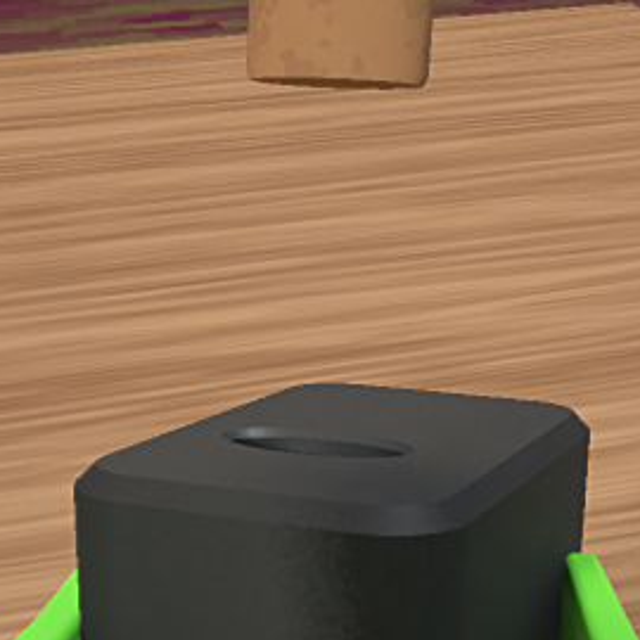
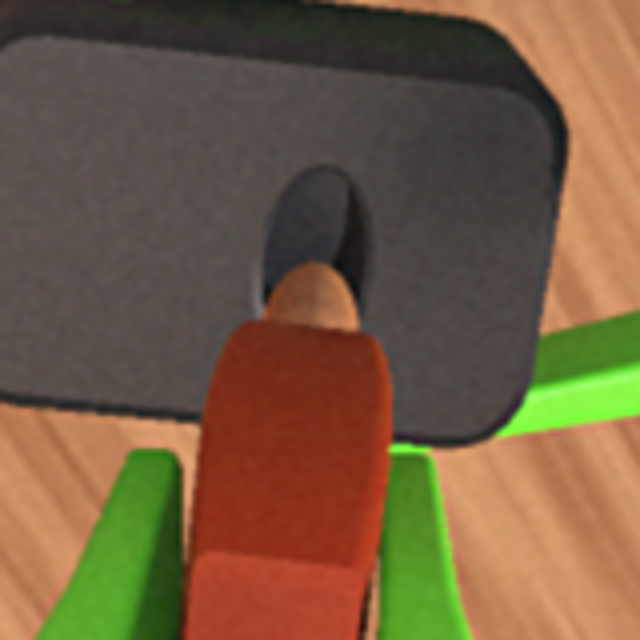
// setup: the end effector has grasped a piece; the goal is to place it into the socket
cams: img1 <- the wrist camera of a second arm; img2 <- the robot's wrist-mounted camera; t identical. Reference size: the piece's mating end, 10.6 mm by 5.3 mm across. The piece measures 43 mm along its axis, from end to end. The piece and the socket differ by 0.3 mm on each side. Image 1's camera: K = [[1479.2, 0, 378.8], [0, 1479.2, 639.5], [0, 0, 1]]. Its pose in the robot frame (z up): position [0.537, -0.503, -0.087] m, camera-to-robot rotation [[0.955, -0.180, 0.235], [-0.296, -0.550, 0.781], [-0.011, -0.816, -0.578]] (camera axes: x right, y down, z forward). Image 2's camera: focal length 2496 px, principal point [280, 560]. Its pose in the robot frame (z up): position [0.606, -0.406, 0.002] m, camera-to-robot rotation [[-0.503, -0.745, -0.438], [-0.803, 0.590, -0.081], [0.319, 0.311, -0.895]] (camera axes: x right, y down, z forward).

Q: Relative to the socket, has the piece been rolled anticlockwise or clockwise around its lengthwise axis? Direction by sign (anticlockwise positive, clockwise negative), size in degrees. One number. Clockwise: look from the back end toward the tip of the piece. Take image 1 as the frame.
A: 0
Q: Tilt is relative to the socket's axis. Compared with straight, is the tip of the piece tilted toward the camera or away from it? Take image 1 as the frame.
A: The tip is tilted 5° toward the camera.
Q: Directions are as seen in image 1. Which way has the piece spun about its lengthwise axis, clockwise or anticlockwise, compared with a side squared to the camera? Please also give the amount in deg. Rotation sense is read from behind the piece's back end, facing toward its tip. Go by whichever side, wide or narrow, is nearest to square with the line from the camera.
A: 23° clockwise
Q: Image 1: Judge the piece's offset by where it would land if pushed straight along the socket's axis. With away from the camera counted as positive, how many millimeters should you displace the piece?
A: -2 mm
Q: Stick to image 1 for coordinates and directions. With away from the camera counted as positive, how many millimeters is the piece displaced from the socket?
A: 2 mm
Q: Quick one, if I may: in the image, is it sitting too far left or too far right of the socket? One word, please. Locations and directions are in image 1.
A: right
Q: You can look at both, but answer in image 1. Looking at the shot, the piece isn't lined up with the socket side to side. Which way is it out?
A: Right
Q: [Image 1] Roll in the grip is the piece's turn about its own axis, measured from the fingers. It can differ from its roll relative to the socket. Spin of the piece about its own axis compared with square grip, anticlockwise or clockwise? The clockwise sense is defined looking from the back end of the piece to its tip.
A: Clockwise
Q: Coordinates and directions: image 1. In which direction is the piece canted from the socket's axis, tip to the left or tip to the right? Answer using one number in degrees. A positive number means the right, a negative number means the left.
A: -2
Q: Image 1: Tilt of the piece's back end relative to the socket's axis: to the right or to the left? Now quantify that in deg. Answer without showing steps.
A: 2° right
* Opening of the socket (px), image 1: [317, 442]
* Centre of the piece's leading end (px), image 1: [335, 83]
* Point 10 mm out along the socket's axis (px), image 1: [319, 266]
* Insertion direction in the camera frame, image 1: [-0.03, 0.94, 0.34]
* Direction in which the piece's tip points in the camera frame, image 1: [-0.07, 0.96, 0.25]
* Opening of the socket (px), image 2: [314, 270]
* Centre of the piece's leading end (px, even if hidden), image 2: [304, 365]
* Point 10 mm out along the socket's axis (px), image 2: [326, 318]
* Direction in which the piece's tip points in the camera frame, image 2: [0.04, -0.34, 0.94]
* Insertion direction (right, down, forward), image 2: [-0.05, -0.36, 0.93]
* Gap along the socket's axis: 20 mm
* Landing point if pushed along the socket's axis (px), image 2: [284, 264]
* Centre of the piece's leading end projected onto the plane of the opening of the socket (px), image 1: [330, 437]
